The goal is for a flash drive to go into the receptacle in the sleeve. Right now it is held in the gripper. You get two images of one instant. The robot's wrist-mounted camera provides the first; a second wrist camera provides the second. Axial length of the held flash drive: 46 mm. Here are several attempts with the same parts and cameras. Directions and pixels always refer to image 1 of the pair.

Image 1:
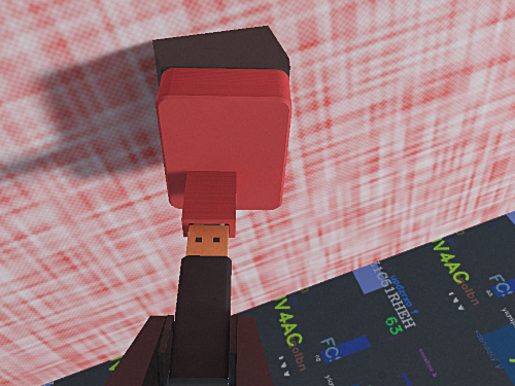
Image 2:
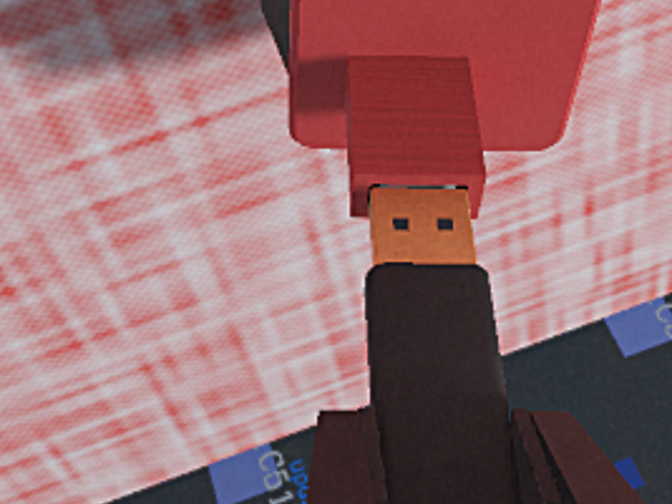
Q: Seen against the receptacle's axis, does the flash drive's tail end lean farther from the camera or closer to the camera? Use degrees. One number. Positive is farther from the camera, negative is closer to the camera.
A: 0.0

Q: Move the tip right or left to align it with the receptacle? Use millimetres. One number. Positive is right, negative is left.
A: 0.0

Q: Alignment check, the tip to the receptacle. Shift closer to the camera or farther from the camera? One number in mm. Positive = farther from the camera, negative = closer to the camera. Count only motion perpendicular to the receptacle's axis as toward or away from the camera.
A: 0.0

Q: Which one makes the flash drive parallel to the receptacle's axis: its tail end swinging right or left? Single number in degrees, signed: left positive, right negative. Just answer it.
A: 0.0
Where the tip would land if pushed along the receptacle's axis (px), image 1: (209, 228)

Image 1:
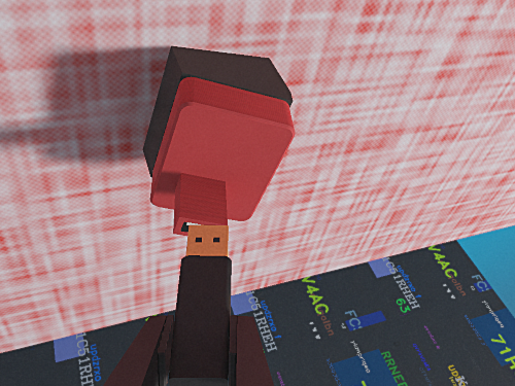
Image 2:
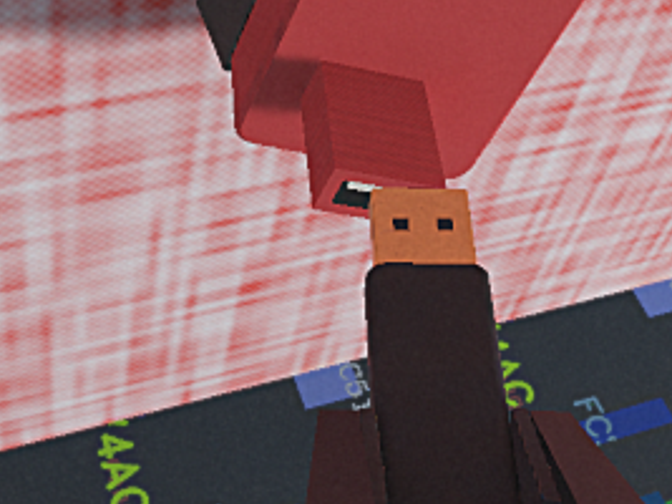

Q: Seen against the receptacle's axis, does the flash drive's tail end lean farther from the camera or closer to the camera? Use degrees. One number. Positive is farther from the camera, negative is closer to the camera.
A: 1.8

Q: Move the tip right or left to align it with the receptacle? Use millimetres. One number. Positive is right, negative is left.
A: -2.8

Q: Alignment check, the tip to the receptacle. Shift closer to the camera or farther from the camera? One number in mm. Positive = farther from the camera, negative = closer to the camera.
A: 9.8

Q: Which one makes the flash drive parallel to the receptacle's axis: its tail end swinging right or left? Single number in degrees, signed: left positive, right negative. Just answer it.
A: -3.8
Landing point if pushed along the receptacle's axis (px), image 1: (208, 209)

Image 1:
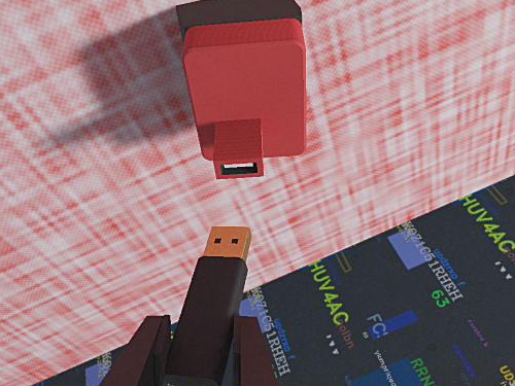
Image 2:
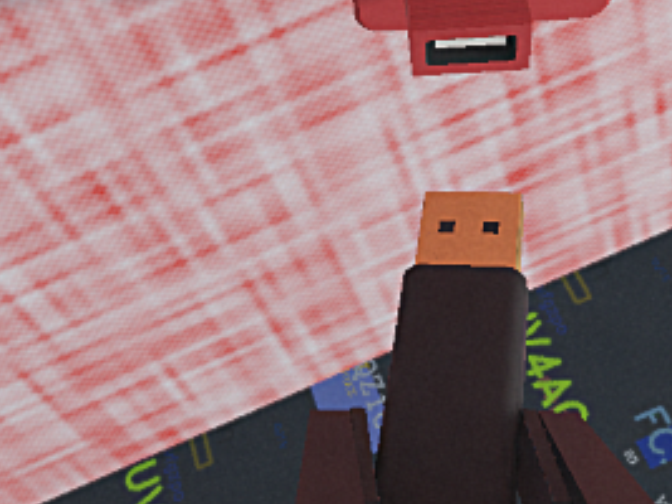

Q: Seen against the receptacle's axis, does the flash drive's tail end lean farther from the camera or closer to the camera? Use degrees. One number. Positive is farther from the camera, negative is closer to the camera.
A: 0.4

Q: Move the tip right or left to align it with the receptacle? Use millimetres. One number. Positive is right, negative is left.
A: 1.8

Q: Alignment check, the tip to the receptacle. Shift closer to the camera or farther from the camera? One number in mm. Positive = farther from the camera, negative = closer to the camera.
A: -3.2

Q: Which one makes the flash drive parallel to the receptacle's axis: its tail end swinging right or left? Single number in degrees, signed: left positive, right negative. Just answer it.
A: -11.1
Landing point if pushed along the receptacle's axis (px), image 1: (233, 175)

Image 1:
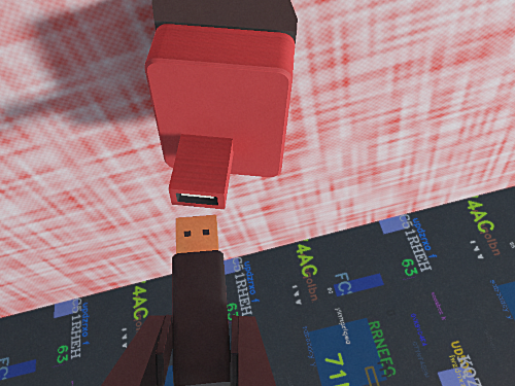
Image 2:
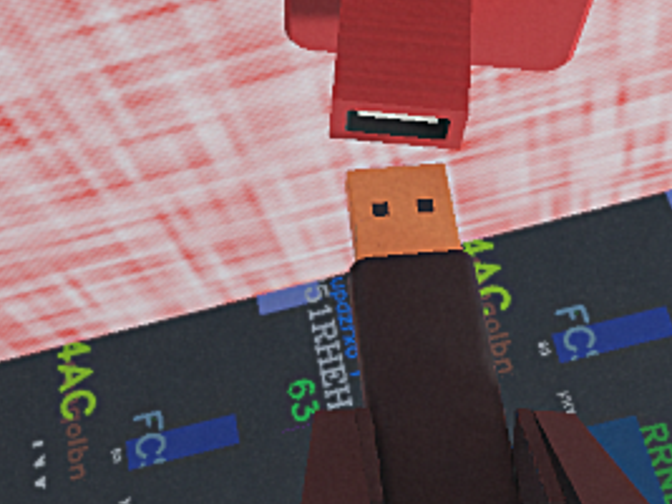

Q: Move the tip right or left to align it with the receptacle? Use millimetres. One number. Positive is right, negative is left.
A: -0.9

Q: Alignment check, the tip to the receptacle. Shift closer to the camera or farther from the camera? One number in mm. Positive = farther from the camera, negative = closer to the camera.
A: -4.2

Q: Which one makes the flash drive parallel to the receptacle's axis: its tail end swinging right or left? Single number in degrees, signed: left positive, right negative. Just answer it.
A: 11.2
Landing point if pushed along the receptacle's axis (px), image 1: (198, 206)

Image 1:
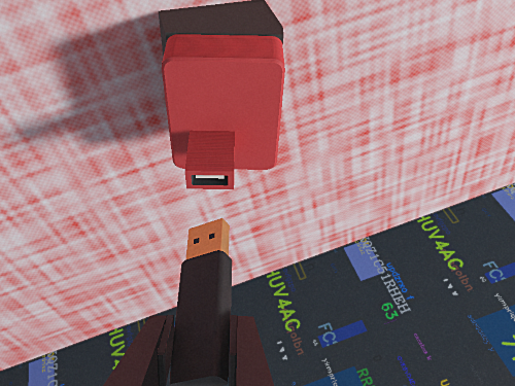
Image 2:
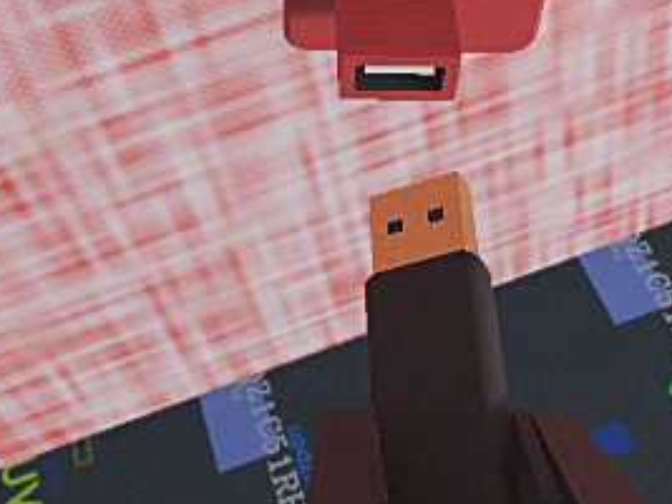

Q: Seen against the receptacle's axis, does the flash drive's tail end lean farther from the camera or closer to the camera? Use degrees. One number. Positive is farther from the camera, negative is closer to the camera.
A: 2.3

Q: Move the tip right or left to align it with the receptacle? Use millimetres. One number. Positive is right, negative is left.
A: -0.8

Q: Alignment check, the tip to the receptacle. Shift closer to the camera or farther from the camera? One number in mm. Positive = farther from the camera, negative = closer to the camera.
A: 1.6

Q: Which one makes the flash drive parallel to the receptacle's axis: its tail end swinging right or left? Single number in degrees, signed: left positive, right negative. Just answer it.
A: 0.0
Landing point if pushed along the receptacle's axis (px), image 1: (212, 177)
